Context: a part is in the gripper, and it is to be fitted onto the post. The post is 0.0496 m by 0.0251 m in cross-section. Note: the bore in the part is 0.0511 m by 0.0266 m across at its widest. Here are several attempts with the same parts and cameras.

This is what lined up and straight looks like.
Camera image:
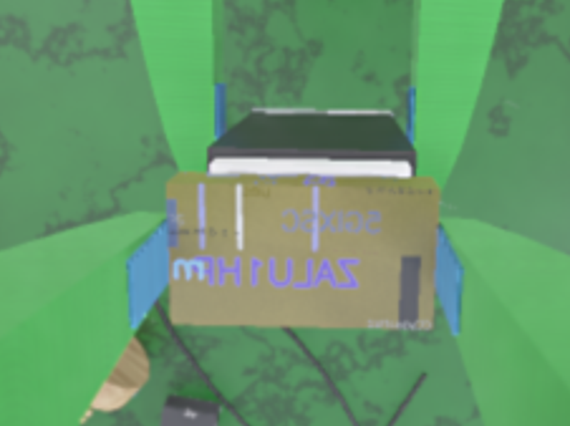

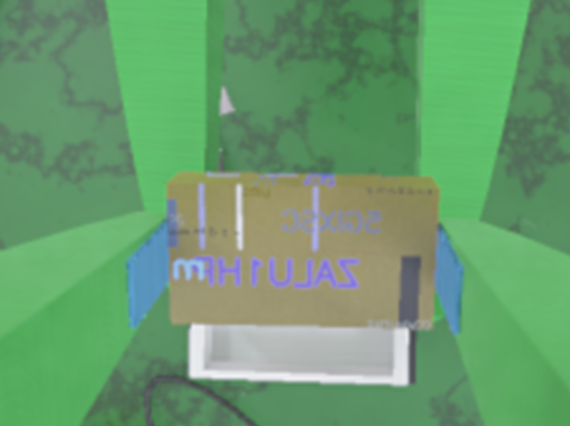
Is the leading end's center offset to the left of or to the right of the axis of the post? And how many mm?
1.8 mm right
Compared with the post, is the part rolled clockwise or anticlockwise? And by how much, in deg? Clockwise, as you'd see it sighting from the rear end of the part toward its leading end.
0°
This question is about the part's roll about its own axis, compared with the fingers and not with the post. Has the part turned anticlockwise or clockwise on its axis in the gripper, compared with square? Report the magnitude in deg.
0°
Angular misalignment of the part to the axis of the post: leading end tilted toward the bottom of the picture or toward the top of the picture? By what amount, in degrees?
11° up
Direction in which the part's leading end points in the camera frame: [0.00, -0.23, 0.97]
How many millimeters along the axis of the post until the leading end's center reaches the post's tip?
Can't tell exactly when looking along the axis: probably 0 to 7 mm. A look from the side would settle it.
